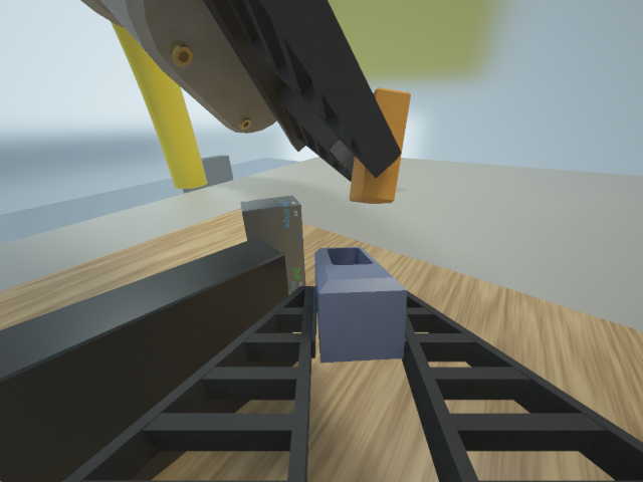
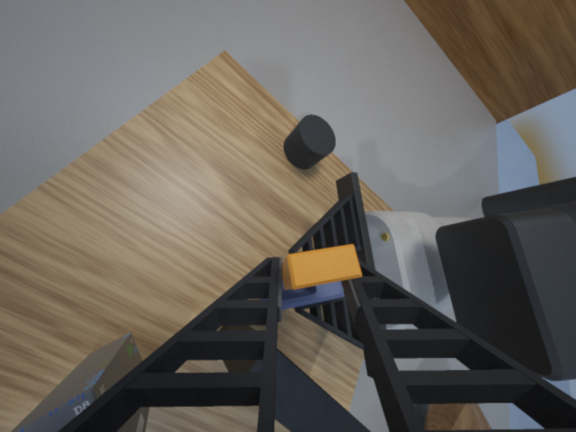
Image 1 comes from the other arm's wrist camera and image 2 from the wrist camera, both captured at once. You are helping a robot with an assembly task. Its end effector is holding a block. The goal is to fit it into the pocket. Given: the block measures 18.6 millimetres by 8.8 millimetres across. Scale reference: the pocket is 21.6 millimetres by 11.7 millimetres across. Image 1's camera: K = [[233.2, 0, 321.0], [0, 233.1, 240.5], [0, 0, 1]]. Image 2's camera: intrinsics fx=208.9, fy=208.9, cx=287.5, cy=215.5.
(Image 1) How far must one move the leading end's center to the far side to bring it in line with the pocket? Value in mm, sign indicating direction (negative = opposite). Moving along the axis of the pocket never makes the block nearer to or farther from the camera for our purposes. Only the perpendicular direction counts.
2.2

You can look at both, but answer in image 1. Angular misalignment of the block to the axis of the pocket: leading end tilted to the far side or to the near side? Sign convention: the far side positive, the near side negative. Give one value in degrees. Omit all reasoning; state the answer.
-4.0

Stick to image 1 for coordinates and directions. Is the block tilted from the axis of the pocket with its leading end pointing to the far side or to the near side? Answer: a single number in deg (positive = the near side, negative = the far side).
4.0

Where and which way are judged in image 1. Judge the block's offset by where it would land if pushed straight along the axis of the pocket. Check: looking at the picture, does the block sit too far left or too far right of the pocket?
Too far right

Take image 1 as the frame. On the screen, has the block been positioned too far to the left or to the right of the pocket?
It has been positioned too far to the right.

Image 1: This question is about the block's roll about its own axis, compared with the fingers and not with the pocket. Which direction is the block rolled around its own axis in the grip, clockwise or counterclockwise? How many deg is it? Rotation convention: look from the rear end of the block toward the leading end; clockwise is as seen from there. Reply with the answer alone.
Counterclockwise, 9.6°
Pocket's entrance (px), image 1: [347, 255]
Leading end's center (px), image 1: [368, 202]
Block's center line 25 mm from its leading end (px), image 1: [381, 111]
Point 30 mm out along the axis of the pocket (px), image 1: [347, 156]
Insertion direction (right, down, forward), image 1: [0.02, 0.98, 0.18]
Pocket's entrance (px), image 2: [292, 284]
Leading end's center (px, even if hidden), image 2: [306, 272]
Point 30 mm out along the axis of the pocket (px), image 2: [309, 296]
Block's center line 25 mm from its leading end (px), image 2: [323, 266]
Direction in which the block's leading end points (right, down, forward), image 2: [-0.10, 0.33, 0.94]
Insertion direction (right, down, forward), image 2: [-0.16, 0.20, 0.97]
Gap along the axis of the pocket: 16.7 mm
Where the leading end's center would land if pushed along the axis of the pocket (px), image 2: [297, 270]
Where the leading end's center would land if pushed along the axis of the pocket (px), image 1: [367, 257]
